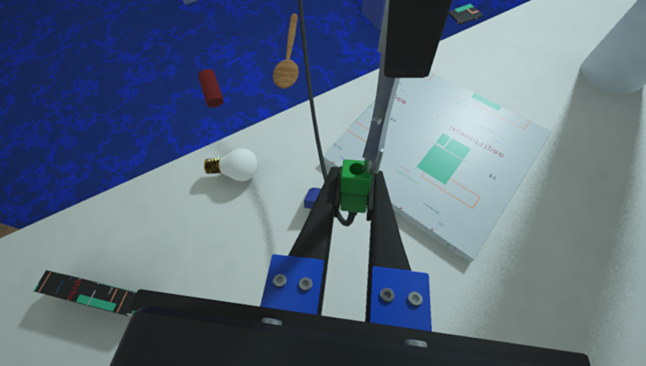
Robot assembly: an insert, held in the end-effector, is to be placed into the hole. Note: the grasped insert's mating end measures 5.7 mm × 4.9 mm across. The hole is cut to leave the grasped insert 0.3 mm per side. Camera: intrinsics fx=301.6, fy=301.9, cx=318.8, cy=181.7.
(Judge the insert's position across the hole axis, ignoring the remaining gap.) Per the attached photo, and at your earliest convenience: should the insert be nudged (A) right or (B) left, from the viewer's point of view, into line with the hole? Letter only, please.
B

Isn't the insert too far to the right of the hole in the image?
Yes

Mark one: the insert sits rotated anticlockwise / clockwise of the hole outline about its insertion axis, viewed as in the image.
clockwise

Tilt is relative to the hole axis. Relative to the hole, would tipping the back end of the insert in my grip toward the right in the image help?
No
